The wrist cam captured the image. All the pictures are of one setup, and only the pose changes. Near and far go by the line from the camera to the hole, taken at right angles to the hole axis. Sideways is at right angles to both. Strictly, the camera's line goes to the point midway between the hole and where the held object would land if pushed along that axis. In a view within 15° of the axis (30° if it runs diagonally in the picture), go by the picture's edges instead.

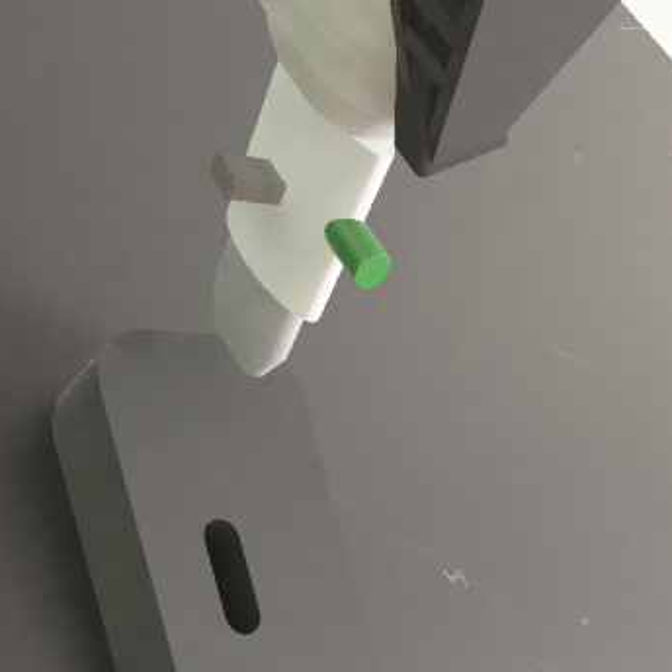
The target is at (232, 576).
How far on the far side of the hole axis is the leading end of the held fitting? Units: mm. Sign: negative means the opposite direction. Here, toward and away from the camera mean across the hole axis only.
19.3
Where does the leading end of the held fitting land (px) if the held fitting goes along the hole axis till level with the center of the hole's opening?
(217, 365)

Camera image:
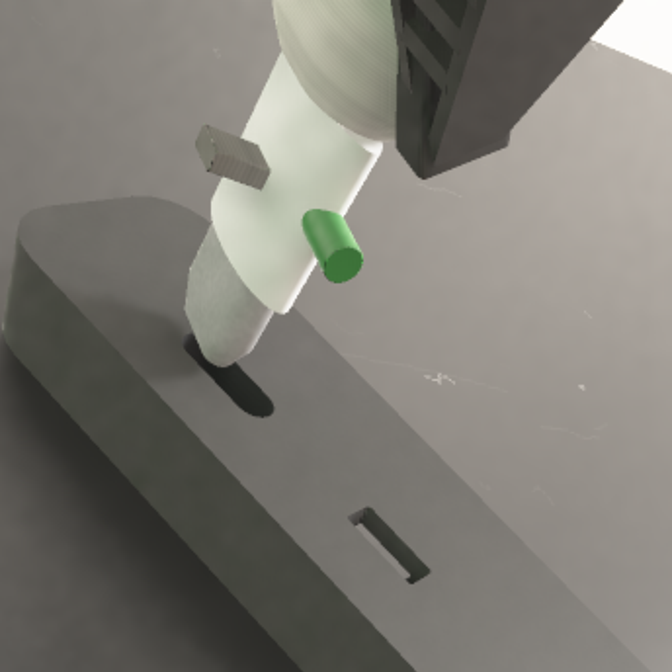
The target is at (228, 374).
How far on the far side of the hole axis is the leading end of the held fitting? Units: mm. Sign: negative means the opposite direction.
3.0
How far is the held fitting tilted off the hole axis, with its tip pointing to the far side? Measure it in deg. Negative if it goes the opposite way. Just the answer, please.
-3
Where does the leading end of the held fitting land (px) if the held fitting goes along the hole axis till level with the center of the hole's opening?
(202, 348)
